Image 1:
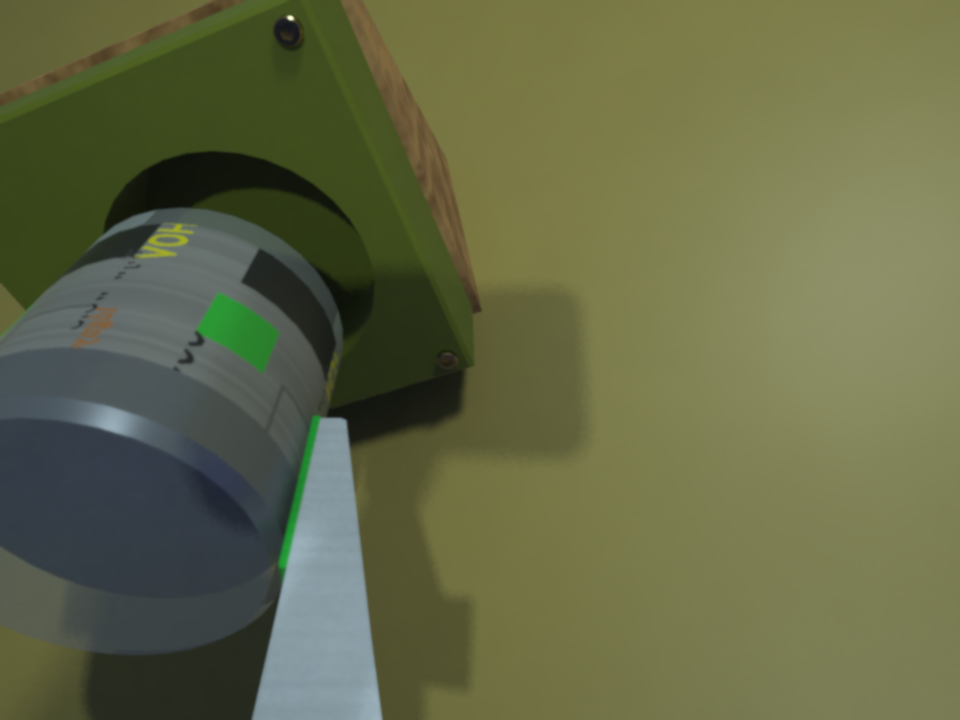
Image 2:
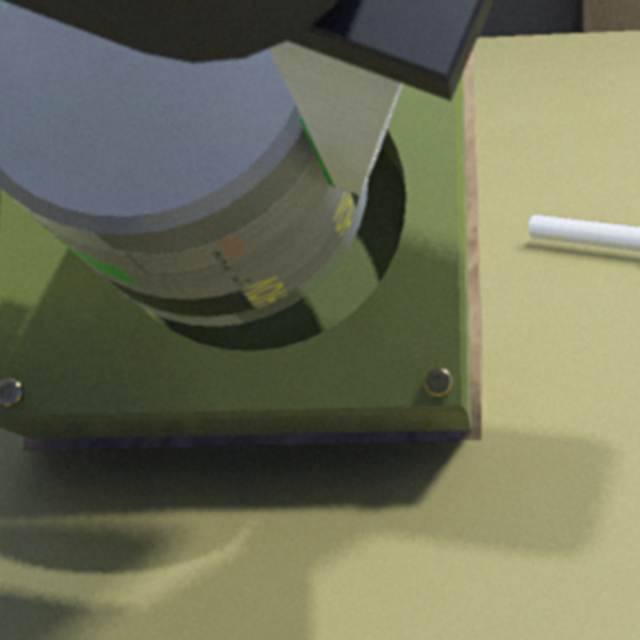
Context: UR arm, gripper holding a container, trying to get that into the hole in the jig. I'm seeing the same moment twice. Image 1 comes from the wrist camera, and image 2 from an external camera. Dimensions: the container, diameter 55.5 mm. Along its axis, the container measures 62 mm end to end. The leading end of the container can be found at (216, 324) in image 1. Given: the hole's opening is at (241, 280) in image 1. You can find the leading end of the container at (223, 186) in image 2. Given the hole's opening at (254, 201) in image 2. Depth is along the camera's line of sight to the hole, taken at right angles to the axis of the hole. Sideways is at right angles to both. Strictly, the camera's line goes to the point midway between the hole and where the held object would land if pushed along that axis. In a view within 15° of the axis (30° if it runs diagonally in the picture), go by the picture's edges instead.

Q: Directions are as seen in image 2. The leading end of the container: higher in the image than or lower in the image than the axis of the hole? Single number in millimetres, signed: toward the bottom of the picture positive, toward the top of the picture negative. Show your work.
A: Leading end at (223, 186), hole at (254, 201)
Gap along the axis ≈ 14.6 mm
Pushed straight in, it lands at (238, 208)
Its miss has a component of 7.2 px toward the bottom of the picture
Scale that way ≈ 4.78 px/mm
Offset = 7.2 / 4.78 = 1.5 mm
Final answer: 1.5
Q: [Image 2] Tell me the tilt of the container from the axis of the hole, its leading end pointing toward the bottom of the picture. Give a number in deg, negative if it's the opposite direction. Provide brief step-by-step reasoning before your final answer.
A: Leading end at (223, 186)
50 mm back along its center line: (154, 80)
If it were straight, that would be at (155, 87)
The difference has a component of 7.1 px toward the top of the picture
At about 6.13 px/mm, that's 7.1 / 6.13 = 1.2 mm
Its rear end leans asin(1.2 / 50) = 1° that way, so its leading end points toward the bottom of the picture
Final answer: 1
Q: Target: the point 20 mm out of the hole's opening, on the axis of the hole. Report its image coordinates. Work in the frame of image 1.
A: (218, 328)
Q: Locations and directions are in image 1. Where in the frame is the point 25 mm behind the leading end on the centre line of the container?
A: (176, 395)
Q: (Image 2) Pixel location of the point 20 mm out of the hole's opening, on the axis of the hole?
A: (234, 169)
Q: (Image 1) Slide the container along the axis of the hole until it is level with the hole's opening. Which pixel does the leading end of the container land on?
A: (233, 289)
